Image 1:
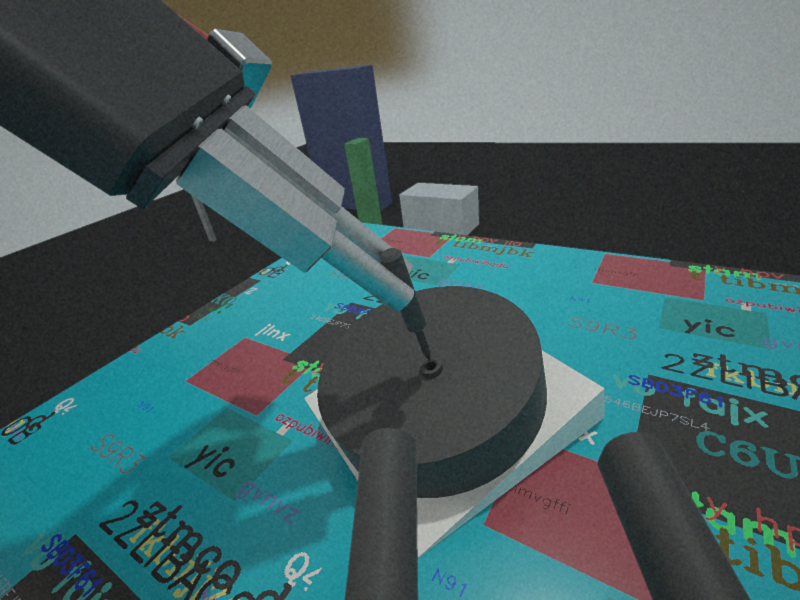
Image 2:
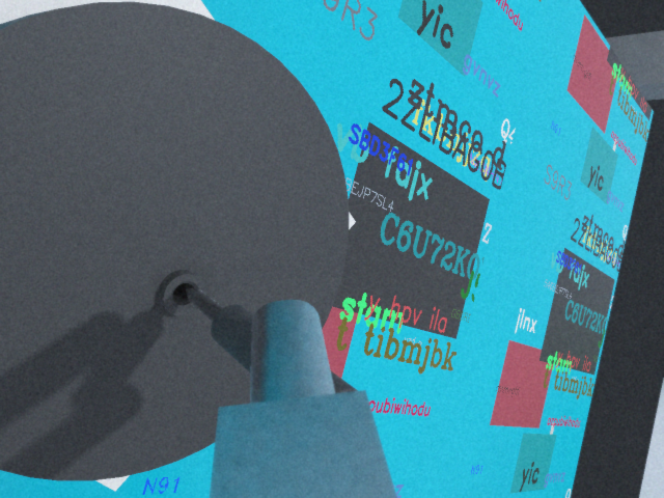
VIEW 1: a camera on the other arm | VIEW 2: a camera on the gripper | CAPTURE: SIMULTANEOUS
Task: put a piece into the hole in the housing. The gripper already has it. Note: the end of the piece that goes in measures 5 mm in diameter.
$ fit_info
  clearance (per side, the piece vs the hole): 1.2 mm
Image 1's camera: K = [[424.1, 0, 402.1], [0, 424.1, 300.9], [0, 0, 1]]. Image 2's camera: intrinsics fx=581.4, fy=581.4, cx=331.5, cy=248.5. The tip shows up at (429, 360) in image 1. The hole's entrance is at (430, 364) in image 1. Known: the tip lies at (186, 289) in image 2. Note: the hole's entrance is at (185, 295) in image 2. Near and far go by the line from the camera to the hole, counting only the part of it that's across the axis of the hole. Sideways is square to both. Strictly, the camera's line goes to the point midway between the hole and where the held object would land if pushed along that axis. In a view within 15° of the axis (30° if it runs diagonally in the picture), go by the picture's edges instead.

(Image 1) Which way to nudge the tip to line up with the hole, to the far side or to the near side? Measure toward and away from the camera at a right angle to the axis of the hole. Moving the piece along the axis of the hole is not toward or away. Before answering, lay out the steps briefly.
Image 1: tip at (429, 360), hole at (430, 364)
Image 2: tip at (186, 289), hole at (185, 295)
Let g be the gap along the axis, d the offset away from image 1's camera, and s the offset to the right in image 1
s ≈ 0.7 mm
In image 1 it looks 2.7 mm out along the axis: 0.7 g + 0.72 d = 2.7
In image 2 it looks -1.0 mm out along the axis: 0.51 g - 0.79 d + 0.35 s = -1.0
Solving: g = 1.3 mm, d = 2.4 mm
Answer: near side

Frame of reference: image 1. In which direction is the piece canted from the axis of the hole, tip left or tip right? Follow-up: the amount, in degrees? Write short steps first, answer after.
Tip at (429, 360)
50 mm back along its center line: (406, 298)
If it were straight, that would be at (406, 298)
The difference has a component of 0.0 px left
At about 1.86 px/mm, that's 0.0 / 1.86 = 0.0 mm
Its back end leans asin(0.0 / 50) = 0° that way
Answer: 0 deg
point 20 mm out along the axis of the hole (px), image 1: (421, 342)
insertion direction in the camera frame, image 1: [0.29, 0.75, 0.60]
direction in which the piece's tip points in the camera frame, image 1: [0.29, 0.75, 0.60]
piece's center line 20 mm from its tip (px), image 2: (215, 312)
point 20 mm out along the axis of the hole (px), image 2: (213, 318)
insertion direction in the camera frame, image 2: [-0.59, -0.27, 0.76]
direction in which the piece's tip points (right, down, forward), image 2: [-0.59, -0.27, 0.76]
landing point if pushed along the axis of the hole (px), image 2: (184, 287)
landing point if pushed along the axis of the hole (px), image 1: (430, 361)

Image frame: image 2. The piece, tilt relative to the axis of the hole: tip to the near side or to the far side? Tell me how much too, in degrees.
0 deg
